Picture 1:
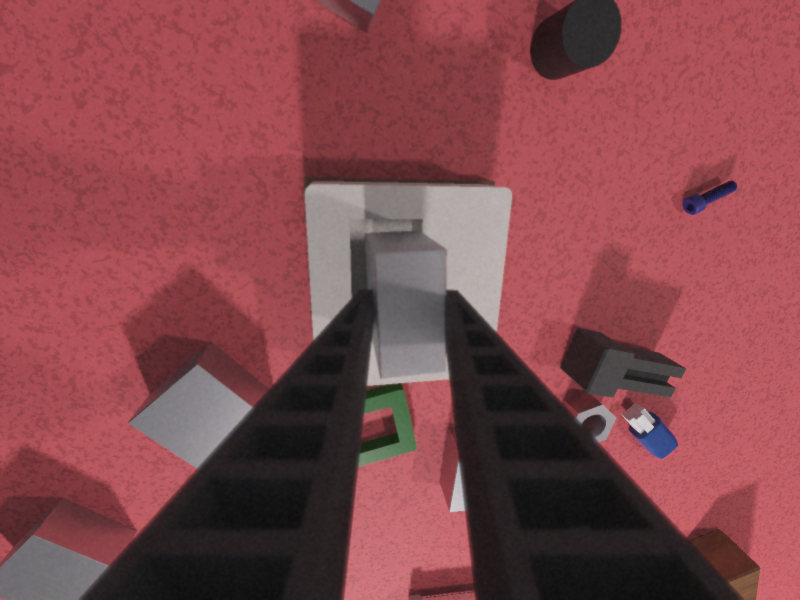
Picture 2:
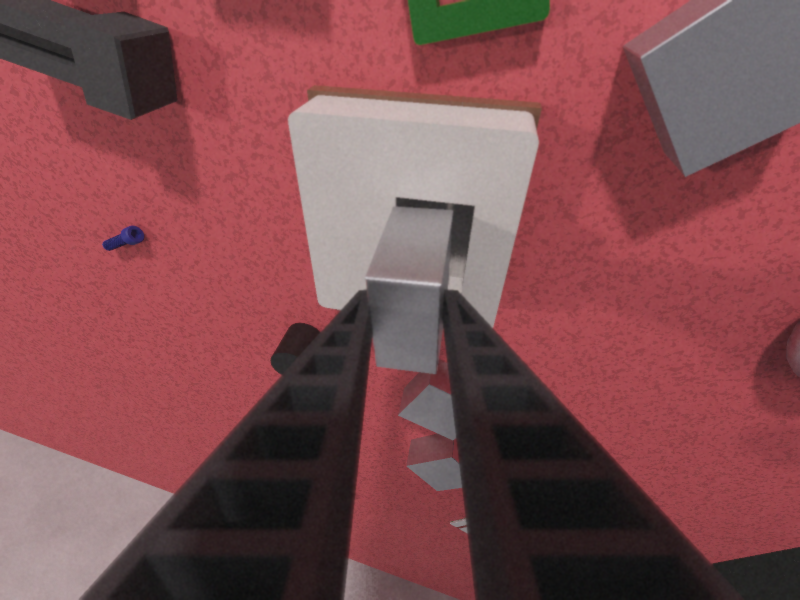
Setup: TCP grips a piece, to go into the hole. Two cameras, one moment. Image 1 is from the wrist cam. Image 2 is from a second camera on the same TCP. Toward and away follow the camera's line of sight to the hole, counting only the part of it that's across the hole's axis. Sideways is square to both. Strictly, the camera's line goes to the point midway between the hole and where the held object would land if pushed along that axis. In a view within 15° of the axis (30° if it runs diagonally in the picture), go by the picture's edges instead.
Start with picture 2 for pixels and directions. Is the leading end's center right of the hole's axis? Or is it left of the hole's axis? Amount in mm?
Left, 3.0 mm

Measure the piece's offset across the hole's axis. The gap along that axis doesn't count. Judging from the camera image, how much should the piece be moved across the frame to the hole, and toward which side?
3.0 mm toward the right

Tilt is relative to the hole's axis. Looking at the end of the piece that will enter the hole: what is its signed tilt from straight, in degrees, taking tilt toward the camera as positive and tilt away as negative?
1.7°

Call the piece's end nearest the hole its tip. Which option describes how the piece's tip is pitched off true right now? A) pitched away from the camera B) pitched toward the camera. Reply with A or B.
B

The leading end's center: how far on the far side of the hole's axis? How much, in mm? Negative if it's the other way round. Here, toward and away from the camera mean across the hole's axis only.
-0.8

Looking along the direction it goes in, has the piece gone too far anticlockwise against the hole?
Yes

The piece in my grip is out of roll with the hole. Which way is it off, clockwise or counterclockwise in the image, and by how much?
Counterclockwise, by 2.5°.
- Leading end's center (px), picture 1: (393, 281)
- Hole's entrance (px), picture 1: (386, 278)
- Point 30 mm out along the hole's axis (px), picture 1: (399, 305)
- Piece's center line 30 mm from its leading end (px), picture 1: (407, 306)
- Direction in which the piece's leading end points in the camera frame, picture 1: [-0.17, -0.30, 0.94]
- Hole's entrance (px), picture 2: (430, 256)
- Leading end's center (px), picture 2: (422, 254)
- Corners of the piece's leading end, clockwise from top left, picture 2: (393, 205), (453, 209), (447, 295), (397, 291)
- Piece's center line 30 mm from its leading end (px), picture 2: (409, 309)
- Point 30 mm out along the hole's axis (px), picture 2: (417, 309)
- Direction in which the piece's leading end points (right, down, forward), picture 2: [0.17, -0.67, 0.73]
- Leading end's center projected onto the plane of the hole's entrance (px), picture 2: (422, 253)
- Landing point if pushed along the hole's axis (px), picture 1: (393, 281)

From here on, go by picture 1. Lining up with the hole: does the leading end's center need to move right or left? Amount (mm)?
Left, 2.0 mm

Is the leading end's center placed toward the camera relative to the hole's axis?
No

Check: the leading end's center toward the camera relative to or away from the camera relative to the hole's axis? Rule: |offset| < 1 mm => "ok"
Away
